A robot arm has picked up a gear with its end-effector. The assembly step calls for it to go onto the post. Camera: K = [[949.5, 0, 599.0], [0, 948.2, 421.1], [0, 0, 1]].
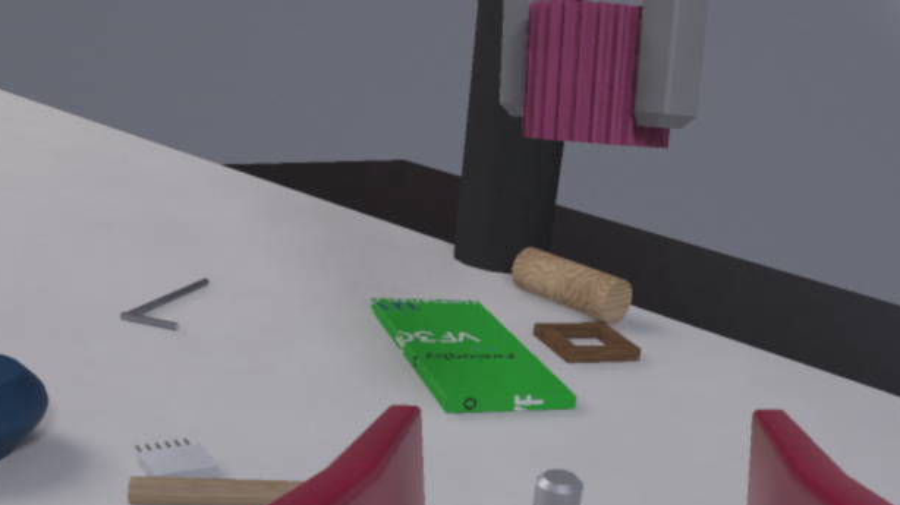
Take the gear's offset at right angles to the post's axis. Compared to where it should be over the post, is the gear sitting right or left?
left

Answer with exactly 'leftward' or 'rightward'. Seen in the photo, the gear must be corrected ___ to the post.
rightward

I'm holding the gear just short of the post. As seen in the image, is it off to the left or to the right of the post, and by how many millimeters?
To the left, 3.2 mm

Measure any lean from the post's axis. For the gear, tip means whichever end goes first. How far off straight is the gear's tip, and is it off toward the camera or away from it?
6°, toward the camera

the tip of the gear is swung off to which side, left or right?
right

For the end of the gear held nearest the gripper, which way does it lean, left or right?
left

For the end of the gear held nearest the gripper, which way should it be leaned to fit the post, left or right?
right
